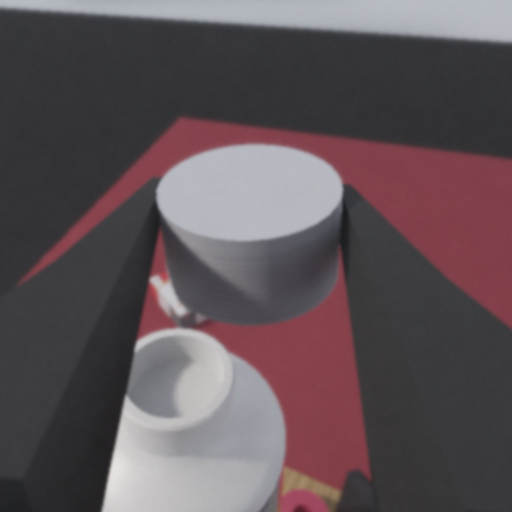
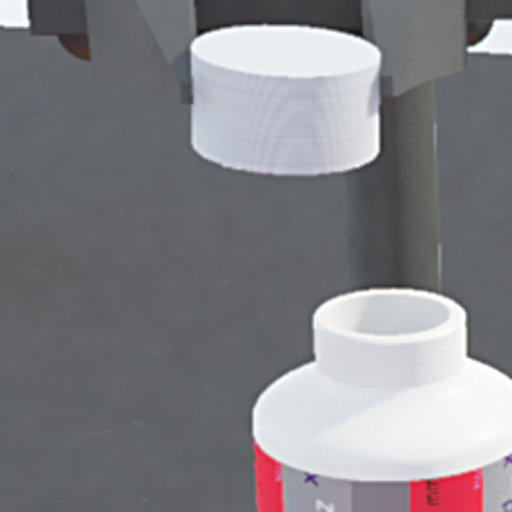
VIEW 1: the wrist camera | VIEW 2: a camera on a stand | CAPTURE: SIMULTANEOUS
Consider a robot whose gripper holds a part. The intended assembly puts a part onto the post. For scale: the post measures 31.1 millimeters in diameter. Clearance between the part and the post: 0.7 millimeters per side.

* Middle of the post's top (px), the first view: [173, 373]
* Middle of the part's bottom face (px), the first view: [252, 264]
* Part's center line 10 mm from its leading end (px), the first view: [250, 226]
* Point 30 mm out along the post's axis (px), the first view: [165, 283]
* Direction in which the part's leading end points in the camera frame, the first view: [0.07, 0.87, 0.48]
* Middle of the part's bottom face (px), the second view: [286, 146]
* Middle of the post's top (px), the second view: [389, 314]
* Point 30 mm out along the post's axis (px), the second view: [385, 176]
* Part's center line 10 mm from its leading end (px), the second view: [286, 98]
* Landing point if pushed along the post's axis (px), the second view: [294, 316]
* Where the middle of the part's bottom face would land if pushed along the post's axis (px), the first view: [250, 378]
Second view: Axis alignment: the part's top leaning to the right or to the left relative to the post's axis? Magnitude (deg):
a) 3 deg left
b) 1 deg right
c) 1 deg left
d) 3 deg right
d
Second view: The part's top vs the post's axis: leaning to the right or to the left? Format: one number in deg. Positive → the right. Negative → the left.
3
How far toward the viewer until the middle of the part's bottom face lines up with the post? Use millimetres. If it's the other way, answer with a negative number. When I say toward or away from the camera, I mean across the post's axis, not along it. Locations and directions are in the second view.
-0.1
